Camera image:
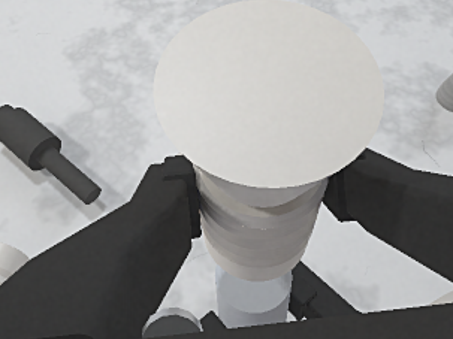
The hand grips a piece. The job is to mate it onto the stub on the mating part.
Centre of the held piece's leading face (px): (255, 228)
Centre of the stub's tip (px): (253, 274)
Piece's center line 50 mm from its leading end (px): (262, 133)
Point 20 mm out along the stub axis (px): (254, 240)
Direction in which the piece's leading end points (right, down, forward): [0.05, 0.58, 0.81]
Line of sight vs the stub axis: 25.2°

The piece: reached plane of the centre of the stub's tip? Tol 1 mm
No
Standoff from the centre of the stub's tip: 21.2 mm
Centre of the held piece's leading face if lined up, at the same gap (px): (254, 238)
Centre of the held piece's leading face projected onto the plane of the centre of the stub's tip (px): (254, 265)

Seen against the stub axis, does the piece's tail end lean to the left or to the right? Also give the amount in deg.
Right, 1.0°

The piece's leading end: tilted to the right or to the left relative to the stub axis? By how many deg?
Left, 1.0°

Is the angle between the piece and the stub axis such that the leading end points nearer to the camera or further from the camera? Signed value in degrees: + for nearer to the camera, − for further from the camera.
-8.8

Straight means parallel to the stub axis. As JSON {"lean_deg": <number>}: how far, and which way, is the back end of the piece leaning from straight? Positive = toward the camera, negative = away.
{"lean_deg": 8.8}

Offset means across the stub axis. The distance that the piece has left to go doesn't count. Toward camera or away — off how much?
2.9 mm away from the camera.

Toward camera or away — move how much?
2.9 mm toward the camera.
